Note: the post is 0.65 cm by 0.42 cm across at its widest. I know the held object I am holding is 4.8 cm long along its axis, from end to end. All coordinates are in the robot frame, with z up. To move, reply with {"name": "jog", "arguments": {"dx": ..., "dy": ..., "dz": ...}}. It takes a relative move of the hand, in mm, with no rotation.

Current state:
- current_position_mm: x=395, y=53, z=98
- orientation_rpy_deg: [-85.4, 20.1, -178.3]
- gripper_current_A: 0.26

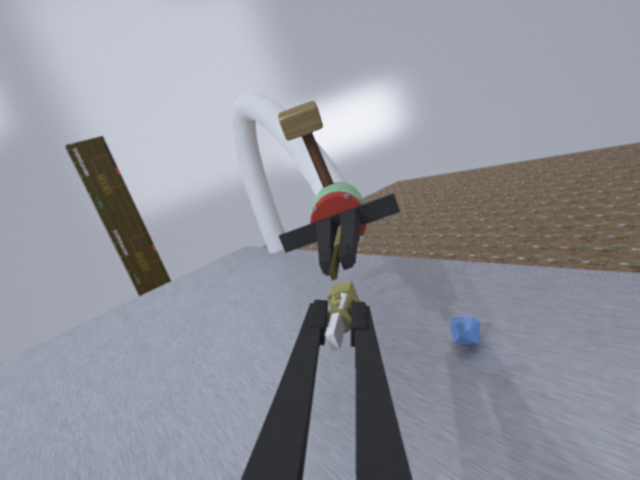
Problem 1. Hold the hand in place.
{"name": "jog", "arguments": {"dx": 0, "dy": 0, "dz": 0}}

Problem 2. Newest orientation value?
[-85.4, 20.1, -178.3]
